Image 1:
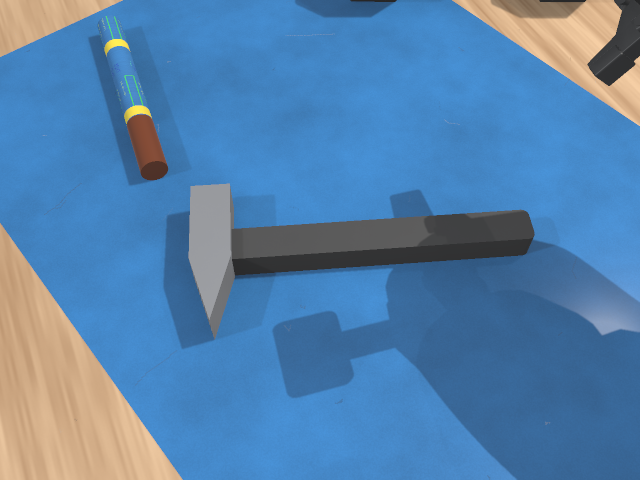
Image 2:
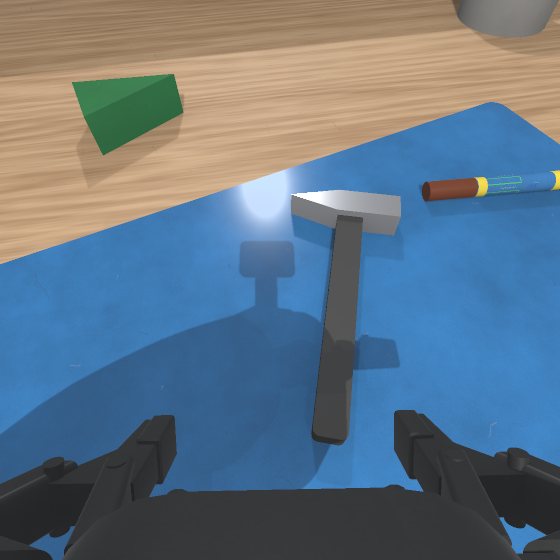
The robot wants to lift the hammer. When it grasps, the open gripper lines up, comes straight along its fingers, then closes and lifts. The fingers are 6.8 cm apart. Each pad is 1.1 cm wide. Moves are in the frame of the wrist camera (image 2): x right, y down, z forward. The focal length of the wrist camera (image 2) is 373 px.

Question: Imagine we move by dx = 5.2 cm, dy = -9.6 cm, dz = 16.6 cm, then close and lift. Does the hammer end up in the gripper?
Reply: No.
